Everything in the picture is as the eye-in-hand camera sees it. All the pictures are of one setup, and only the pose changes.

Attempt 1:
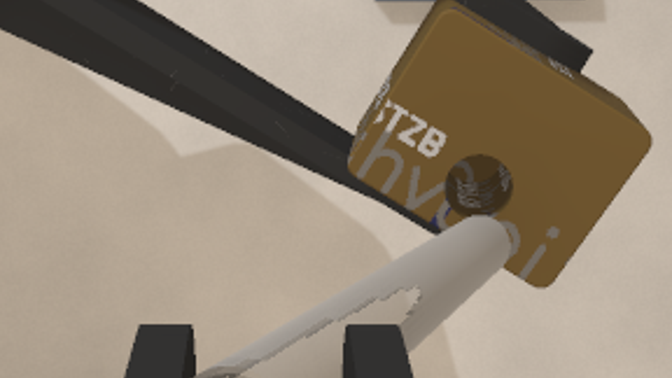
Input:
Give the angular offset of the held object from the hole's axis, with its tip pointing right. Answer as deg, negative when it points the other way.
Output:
12
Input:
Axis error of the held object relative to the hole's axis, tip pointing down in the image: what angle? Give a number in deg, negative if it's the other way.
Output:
8
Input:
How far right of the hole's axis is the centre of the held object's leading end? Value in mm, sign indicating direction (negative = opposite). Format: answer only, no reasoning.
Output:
0.5
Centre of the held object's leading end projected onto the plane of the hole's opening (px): [478, 238]
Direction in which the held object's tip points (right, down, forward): [0.32, -0.18, 0.93]

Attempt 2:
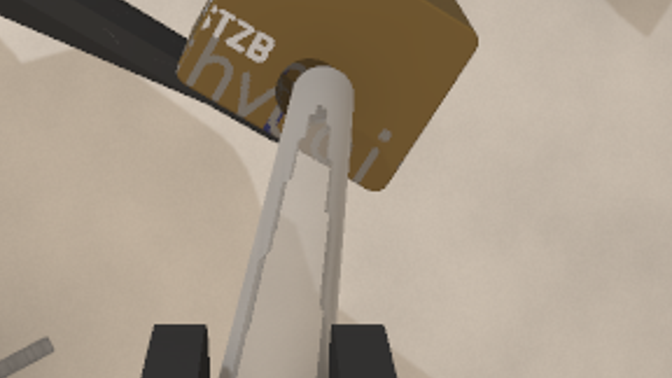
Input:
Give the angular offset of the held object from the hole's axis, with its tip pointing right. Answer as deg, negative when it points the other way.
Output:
3
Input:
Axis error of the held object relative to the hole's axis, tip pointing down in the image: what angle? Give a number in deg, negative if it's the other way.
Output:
0
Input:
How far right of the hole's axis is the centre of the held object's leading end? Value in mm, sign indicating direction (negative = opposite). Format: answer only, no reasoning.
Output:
2.4
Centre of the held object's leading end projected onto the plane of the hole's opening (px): [322, 93]
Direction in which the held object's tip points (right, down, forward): [0.09, -0.41, 0.91]

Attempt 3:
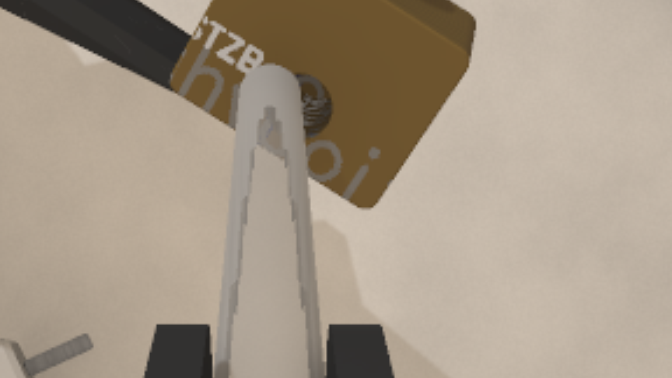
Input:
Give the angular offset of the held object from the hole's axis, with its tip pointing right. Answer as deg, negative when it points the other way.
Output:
-10
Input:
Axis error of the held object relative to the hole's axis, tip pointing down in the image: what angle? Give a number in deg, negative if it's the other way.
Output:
0
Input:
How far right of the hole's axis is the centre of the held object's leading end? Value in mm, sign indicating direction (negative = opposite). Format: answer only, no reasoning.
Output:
-4.9
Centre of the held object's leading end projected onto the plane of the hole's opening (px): [271, 93]
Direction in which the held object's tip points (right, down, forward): [0.01, -0.41, 0.91]

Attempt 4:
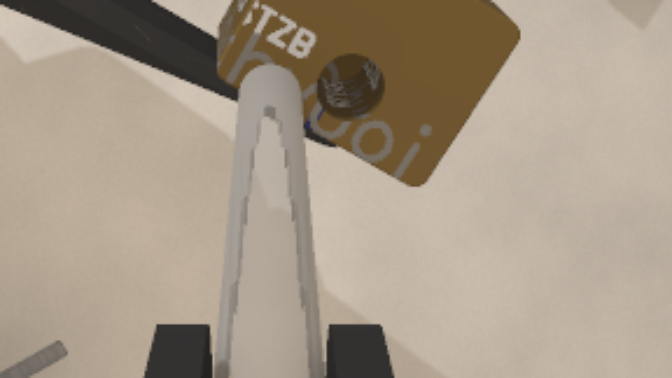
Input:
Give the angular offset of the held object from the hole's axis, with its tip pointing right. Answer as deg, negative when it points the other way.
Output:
2
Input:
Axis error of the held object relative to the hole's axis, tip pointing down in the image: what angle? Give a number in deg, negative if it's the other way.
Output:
0
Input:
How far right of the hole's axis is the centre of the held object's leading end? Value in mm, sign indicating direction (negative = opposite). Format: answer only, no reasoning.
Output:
-14.1
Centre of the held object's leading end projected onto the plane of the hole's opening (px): [269, 94]
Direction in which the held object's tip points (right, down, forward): [0.01, -0.41, 0.91]

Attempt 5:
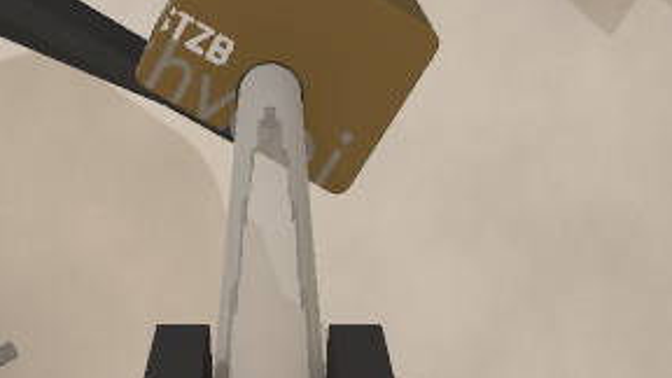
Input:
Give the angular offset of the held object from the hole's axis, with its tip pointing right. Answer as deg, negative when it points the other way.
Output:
0
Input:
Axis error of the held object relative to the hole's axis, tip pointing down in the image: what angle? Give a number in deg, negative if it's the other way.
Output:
0
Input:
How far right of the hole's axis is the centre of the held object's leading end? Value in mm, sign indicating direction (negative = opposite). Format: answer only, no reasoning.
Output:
0.0
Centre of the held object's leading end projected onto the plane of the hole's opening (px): [269, 94]
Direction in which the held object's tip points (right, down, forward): [0.01, -0.41, 0.91]

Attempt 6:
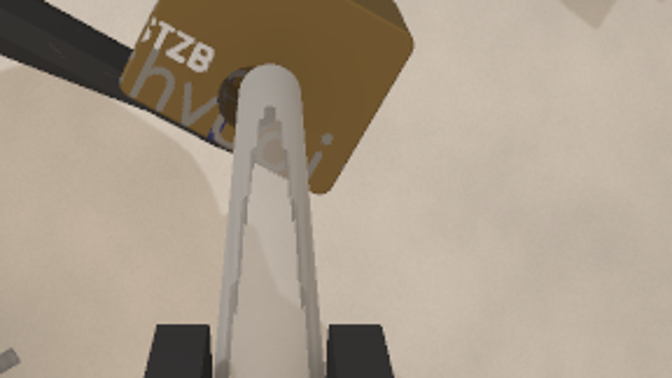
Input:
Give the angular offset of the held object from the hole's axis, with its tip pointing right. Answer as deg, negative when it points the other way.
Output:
0
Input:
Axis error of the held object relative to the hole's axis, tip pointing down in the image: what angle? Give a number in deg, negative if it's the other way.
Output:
0
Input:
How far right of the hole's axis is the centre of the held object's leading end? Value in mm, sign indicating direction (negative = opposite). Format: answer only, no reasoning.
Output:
3.4
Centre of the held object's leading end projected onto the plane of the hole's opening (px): [269, 87]
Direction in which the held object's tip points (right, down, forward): [0.01, -0.41, 0.91]
